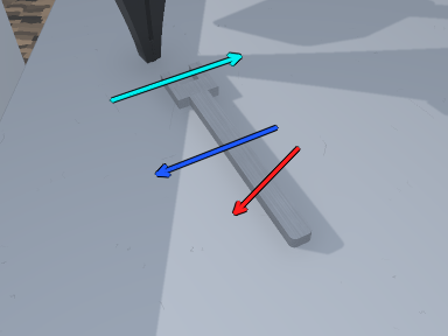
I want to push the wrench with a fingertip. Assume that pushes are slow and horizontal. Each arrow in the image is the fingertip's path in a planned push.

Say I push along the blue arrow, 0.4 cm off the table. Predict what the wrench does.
It slides, and turns clockwise by about 35° (seen from above).
